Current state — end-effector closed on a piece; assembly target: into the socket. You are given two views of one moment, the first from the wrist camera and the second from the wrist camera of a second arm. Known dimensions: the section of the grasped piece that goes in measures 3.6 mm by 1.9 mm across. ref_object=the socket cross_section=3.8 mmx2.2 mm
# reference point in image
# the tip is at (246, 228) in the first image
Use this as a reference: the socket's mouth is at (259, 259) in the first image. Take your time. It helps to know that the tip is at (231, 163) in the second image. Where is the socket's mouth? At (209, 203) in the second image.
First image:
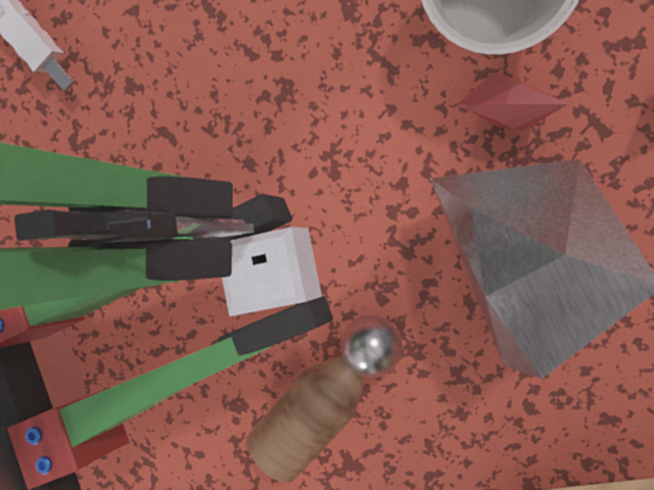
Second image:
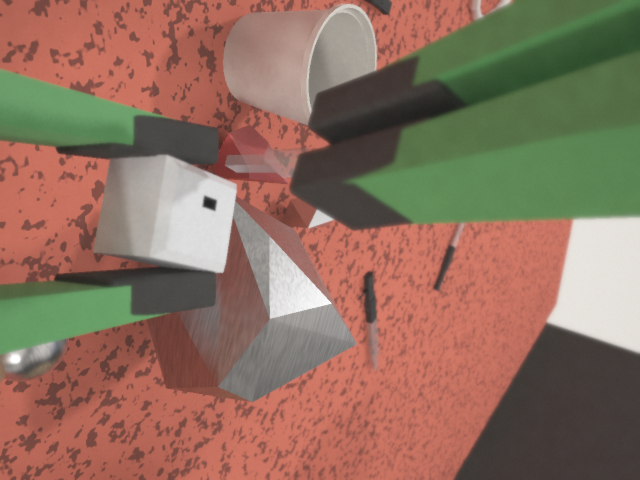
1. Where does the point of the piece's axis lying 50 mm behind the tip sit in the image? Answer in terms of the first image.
(128, 226)
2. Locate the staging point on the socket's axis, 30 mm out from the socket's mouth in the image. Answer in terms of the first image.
(203, 263)
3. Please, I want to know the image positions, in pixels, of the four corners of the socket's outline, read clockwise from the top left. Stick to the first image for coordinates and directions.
(250, 256), (265, 253), (267, 262), (252, 265)
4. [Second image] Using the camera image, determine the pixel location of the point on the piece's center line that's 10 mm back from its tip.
(276, 163)
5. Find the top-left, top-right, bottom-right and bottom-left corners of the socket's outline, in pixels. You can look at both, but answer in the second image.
(203, 195), (217, 199), (215, 211), (202, 206)
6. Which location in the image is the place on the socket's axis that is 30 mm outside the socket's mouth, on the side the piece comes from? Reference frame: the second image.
(354, 205)
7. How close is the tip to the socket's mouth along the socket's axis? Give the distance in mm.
3.8 mm
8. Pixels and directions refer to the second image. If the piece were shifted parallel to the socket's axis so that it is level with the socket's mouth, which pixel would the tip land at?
(215, 164)
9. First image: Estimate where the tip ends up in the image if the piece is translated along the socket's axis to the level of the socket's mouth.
(252, 229)
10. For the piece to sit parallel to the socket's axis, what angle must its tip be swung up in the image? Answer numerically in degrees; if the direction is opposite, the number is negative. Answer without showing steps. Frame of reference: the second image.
-1
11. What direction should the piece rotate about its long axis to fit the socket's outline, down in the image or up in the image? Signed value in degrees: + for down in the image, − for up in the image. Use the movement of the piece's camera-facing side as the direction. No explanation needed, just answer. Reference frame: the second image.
5
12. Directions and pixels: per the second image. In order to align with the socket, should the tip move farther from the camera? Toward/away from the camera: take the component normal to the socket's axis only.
No
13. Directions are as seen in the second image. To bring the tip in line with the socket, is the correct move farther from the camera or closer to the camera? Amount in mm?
Closer, 1.8 mm
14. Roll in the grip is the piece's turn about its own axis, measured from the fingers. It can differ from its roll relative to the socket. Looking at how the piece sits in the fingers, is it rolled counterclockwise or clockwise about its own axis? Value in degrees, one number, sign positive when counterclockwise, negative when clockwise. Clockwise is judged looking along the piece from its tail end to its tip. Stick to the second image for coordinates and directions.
8
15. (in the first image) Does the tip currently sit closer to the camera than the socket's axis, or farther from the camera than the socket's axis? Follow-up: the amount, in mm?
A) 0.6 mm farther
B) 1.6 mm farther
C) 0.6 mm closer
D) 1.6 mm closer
B
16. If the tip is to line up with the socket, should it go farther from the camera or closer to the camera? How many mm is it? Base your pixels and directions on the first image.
Closer, 1.6 mm
